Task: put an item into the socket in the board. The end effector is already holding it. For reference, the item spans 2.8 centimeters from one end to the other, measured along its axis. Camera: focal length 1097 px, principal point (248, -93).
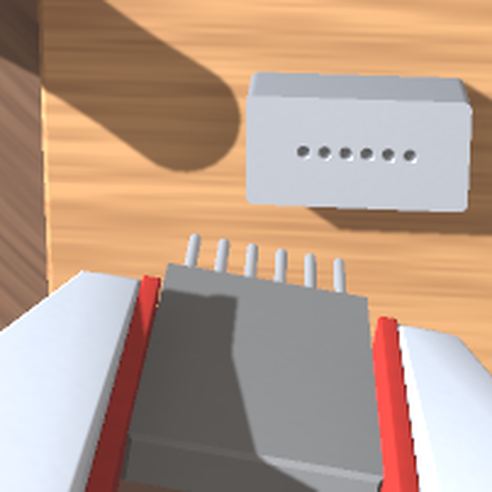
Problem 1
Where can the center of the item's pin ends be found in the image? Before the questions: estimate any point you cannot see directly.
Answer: (267, 251)
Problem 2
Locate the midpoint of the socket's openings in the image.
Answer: (356, 154)
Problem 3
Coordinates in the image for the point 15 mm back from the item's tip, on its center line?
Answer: (259, 356)
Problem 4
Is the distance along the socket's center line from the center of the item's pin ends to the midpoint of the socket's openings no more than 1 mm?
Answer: No
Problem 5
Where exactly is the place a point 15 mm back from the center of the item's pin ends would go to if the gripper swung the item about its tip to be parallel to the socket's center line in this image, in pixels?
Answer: (255, 354)
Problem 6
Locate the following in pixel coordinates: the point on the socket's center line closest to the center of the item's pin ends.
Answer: (365, 326)
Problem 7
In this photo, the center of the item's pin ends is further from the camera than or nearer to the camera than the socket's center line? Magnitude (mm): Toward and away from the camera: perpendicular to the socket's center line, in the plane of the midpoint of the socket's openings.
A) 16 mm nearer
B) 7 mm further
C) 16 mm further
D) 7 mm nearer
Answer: D
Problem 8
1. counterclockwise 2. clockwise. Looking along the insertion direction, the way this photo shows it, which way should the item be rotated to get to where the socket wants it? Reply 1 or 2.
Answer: 1
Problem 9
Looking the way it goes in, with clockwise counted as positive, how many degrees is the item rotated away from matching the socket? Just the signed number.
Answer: +8.9
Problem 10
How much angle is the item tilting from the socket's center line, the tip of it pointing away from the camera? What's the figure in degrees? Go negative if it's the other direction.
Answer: -0.4
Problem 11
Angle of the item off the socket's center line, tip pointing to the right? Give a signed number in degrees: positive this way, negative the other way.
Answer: -1.4
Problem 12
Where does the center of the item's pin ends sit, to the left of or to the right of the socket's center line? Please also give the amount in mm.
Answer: Left, 9 mm
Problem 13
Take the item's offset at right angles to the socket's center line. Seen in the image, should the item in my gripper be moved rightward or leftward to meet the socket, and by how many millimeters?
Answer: Rightward, 9 mm
